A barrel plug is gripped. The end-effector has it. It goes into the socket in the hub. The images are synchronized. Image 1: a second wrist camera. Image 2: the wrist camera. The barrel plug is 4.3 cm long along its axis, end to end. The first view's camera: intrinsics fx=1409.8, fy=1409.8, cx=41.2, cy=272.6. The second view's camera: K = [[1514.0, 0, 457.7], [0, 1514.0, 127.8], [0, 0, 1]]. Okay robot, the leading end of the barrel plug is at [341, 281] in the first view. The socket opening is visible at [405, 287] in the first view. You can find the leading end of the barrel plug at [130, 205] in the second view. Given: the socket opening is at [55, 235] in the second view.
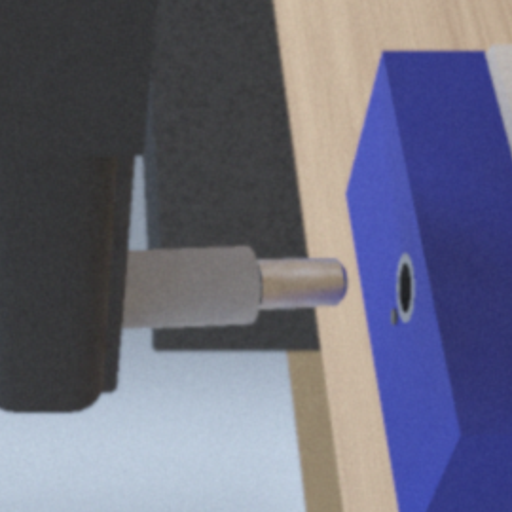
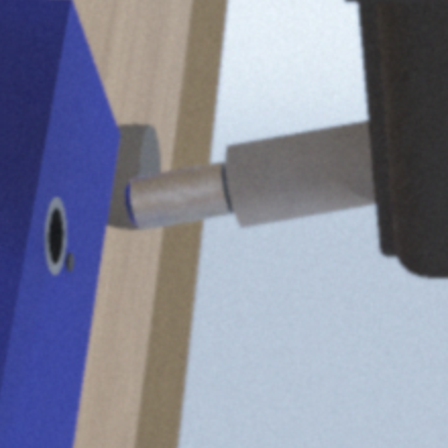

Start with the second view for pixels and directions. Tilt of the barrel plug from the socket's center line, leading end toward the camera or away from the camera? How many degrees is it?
away, 2°
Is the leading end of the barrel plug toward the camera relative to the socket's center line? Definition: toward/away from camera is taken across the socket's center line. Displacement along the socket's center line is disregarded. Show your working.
The second view: leading end at [130, 205], socket at [55, 235]
The first view: leading end at [341, 281], socket at [405, 287]
Let g be the gap along the axis, d the offset away from the second view's camera, and s the offset downward in the second view
s ≈ -3.2 mm
In the second view it looks 7.3 mm out along the axis: 0.97 g + 0.26 d = 7.3
In the first view it looks -0.7 mm across the axis (down is positive): 0.92 d - 0.4 s = -0.7
Solving: g = 8.1 mm, d = -2.2 mm
So: yes
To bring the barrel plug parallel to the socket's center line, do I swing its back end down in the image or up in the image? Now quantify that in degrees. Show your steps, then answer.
Leading end at [130, 205]
20 mm back along its center line: [322, 171]
If it were straight, that would be at [325, 205]
The difference has a component of 34.1 px up in the image
At about 9.8 px/mm, that's 34.1 / 9.8 = 3.5 mm
Its back end leans asin(3.5 / 20) = 10° that way, so its leading end points down in the image
So: down, 10°
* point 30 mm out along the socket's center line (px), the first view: [146, 287]
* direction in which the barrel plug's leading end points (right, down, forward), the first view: [0.99, -0.04, 0.17]
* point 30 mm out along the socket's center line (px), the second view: [344, 236]
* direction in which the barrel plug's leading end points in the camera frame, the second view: [-0.98, 0.18, 0.03]
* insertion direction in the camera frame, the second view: [-1.00, 0.00, 0.01]
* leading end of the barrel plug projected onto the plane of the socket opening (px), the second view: [50, 204]
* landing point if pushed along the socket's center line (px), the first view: [414, 281]
